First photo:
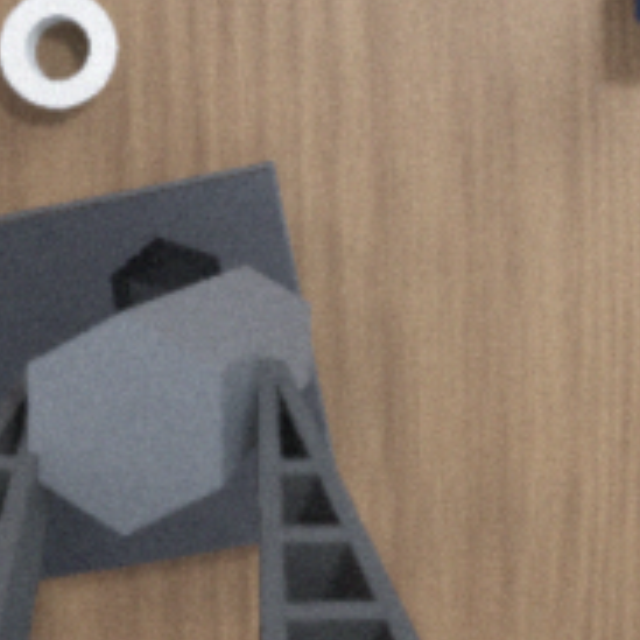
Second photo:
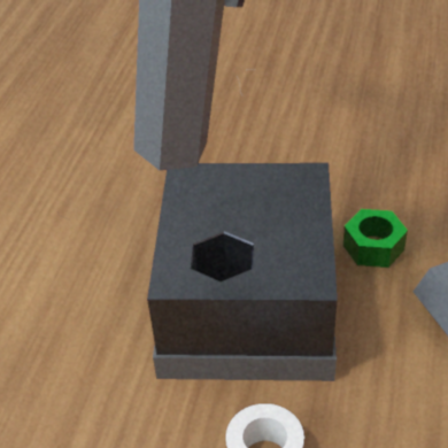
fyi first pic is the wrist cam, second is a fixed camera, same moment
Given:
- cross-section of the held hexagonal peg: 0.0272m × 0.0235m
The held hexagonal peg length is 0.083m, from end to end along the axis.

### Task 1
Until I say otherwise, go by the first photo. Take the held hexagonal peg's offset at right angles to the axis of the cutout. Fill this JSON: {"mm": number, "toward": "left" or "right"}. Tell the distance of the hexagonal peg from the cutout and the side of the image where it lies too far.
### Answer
{"mm": 17, "toward": "right"}
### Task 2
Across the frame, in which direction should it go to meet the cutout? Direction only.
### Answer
left
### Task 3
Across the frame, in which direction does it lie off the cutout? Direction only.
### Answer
right
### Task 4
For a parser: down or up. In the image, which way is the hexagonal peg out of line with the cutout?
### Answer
down
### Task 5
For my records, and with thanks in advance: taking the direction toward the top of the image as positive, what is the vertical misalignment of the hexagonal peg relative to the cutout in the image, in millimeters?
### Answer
-1 mm
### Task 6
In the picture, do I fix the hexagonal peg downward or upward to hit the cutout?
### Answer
Fix it upward in the picture.
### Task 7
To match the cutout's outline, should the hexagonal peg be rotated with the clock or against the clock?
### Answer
against
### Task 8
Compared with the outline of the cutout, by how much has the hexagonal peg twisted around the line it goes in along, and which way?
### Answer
Clockwise, 11.7°.
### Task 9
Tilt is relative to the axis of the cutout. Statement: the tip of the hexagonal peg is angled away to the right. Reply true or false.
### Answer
true
